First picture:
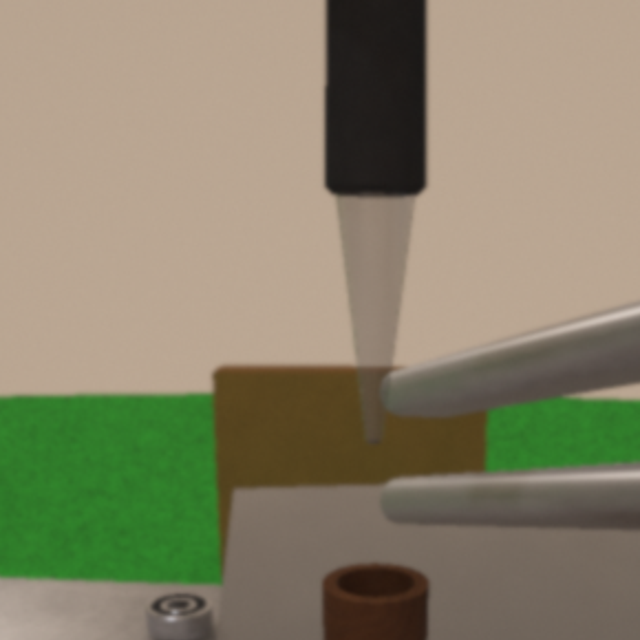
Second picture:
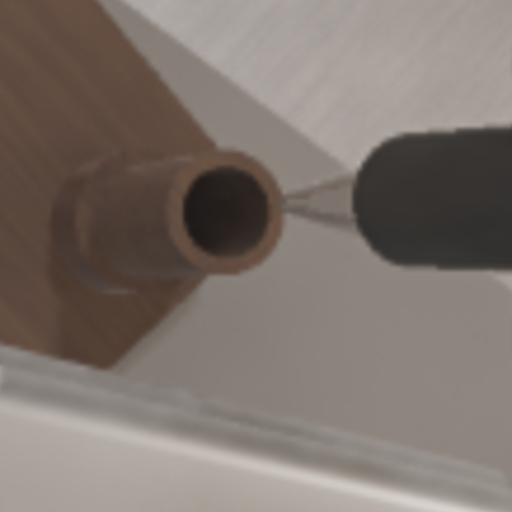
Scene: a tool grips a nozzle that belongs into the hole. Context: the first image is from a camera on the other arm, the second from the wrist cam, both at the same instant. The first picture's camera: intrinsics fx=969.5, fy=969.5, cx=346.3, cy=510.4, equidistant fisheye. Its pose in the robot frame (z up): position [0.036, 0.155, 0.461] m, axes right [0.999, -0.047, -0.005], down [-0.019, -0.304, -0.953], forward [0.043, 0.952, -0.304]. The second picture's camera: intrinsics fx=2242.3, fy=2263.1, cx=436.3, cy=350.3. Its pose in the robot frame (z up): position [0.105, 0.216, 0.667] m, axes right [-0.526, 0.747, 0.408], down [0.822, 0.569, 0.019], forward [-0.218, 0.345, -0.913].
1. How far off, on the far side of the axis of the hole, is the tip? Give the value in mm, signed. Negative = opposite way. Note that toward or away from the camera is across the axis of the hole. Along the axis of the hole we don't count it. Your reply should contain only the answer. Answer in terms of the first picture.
0
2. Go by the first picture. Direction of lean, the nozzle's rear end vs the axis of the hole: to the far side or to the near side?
far side
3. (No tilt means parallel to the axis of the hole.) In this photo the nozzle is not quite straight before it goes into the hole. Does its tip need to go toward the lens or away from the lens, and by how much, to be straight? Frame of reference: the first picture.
Away from the lens, 2°
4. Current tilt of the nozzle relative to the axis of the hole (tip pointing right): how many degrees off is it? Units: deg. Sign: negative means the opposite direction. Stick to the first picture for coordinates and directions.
0
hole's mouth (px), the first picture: (375, 582)
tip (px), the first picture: (373, 441)
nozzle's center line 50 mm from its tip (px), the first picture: (376, 66)
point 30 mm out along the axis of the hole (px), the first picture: (376, 370)
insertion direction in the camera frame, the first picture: [0.01, 0.95, 0.30]
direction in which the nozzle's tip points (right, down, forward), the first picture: [0.00, 0.96, 0.26]
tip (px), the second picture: (285, 203)
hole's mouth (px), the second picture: (226, 212)
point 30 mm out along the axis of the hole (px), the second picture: (315, 201)
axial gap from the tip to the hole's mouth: 20 mm
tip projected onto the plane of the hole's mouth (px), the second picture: (227, 210)
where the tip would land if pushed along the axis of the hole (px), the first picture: (373, 582)
